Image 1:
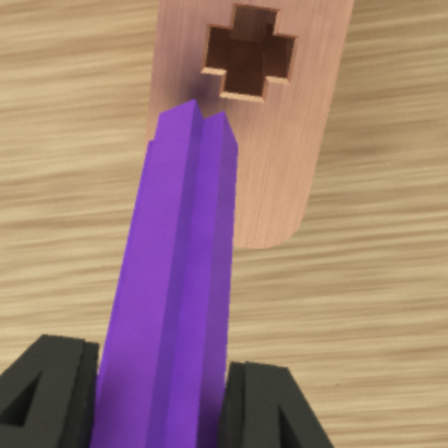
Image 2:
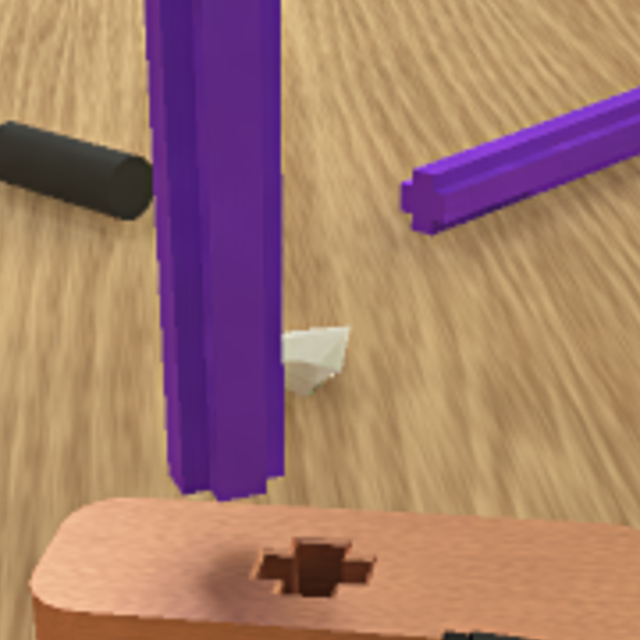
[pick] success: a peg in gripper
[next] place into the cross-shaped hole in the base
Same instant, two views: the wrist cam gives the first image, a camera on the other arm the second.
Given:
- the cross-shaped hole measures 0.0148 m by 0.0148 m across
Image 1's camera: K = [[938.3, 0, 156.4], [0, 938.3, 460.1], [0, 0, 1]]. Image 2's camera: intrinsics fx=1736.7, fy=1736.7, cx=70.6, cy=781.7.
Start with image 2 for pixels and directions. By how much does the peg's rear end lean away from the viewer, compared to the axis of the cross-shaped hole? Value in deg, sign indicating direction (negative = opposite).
0
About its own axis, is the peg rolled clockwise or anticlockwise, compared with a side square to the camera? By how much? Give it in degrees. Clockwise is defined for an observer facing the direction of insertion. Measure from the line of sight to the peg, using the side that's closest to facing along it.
anticlockwise, 18°
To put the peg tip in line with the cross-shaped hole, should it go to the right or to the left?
right
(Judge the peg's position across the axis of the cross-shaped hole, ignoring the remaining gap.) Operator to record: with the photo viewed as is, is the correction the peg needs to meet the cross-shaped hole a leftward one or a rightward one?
Rightward
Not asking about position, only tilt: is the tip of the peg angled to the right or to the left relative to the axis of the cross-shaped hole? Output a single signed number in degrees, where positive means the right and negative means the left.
0
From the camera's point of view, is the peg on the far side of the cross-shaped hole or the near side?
The far side
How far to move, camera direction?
10.1 mm toward the camera.
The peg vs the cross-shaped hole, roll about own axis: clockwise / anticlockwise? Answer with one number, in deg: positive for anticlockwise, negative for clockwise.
30
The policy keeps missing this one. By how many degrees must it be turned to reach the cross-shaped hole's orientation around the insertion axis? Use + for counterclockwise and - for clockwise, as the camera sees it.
-30°
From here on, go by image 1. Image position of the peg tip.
[193, 143]
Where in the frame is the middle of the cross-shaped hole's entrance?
[249, 54]
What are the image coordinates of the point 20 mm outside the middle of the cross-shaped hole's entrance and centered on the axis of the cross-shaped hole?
[247, 100]
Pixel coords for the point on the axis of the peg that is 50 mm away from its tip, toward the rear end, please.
[172, 299]
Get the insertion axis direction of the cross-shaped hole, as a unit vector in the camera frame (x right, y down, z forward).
[0.09, -0.68, 0.73]
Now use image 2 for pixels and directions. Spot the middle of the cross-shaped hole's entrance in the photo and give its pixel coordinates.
[313, 566]
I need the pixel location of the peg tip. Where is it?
[226, 475]
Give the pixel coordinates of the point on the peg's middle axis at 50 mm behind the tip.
[214, 99]
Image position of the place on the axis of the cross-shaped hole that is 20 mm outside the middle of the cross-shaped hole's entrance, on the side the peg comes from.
[313, 429]
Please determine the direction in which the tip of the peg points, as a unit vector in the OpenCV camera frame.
[0.08, 0.80, 0.59]
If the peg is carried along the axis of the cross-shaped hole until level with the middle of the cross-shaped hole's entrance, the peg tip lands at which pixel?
[228, 533]
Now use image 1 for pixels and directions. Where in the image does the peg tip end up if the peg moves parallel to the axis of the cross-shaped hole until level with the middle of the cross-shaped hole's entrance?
[196, 122]
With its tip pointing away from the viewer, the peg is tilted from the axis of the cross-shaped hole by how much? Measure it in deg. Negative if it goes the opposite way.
0
